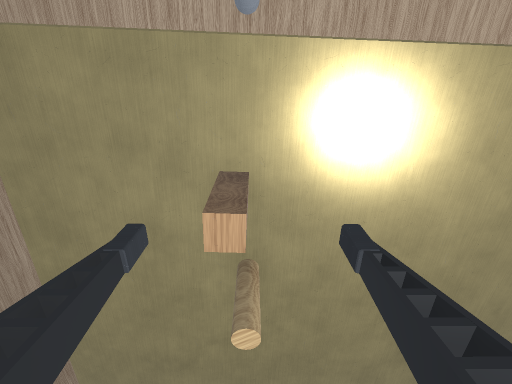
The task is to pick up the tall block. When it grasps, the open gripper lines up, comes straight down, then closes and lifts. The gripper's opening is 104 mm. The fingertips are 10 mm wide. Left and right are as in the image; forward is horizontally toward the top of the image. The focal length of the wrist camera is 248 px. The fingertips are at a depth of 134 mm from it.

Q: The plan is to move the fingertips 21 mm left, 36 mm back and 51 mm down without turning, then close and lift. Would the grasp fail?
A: Yes
